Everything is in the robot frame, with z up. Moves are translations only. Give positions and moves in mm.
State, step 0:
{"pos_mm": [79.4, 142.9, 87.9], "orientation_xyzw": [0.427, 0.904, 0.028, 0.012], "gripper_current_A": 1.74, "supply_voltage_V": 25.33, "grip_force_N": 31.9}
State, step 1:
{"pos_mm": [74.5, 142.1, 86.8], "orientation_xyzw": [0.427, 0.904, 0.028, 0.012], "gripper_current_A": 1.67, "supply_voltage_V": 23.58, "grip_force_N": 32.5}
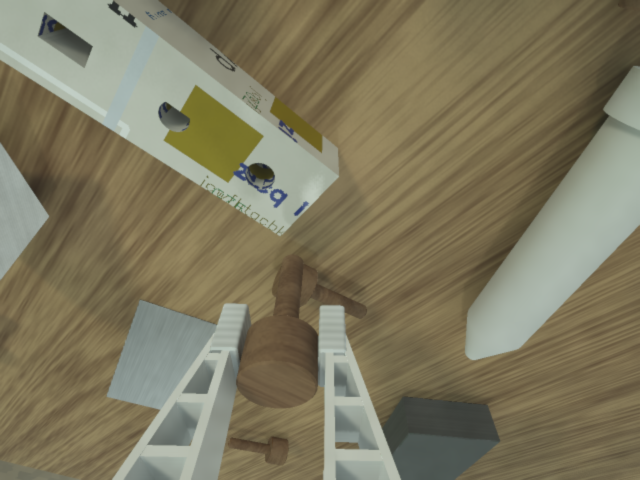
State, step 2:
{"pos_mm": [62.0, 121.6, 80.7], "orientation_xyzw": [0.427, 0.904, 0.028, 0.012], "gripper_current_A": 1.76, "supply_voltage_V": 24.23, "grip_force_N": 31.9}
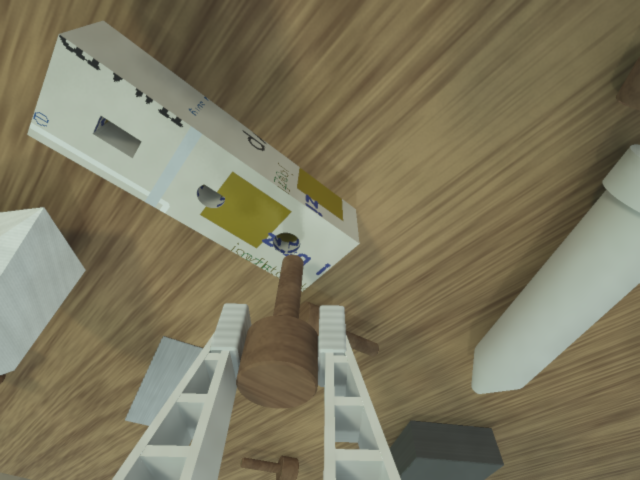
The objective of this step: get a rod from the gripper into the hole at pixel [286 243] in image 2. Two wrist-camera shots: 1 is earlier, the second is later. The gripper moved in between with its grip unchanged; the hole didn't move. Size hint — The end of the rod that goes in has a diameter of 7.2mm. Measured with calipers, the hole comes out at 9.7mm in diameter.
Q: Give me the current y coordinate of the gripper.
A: 121.6

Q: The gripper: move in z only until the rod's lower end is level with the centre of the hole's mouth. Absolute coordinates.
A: [62.0, 121.6, 72.8]
